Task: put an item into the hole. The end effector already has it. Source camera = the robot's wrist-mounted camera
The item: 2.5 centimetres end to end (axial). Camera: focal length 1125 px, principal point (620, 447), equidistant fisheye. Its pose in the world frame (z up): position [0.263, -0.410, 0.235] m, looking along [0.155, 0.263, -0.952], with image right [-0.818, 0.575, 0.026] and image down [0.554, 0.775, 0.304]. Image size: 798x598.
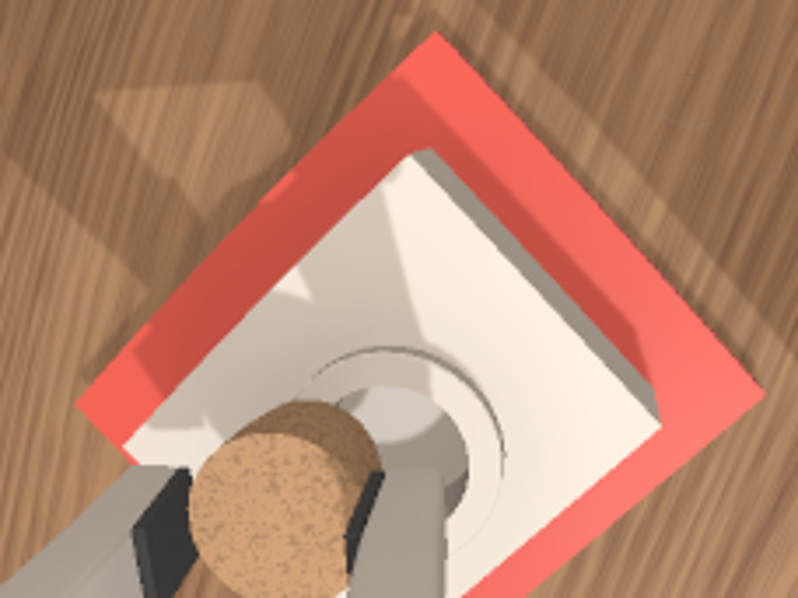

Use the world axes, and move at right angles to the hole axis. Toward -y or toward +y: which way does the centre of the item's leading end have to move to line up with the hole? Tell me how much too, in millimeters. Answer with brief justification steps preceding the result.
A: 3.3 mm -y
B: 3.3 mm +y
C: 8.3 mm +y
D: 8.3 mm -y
Move to the right ≈ 13.8 mm, along [-0.82, 0.58, 0.00]
Move toward the bottom of the picture ≈ 0.4 mm, along [0.58, 0.82, 0.00]
y: 13.8 × 0.58 + 0.4 × 0.82 = 8.3 mm
Answer: C

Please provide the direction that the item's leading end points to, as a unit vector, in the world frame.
[-0.03, -0.04, -1.00]

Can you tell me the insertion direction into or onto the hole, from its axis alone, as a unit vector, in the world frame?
[0.00, 0.00, -1.00]

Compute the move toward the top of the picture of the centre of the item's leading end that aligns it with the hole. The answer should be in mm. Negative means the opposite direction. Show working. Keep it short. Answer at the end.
Leading end at (312, 467), hole at (388, 464)
Gap along the axis ≈ 2.1 mm
Pushed straight in, it lands at (314, 463)
Its miss has a component of 1.9 px toward the top of the picture
Scale that way ≈ 5.21 px/mm
Offset = 1.9 / 5.21 = 0.4 mm
Answer: -0.4

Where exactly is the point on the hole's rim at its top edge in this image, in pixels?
(383, 385)

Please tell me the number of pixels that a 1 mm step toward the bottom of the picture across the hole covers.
5.2

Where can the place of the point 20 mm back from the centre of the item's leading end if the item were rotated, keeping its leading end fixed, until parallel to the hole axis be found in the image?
(284, 505)
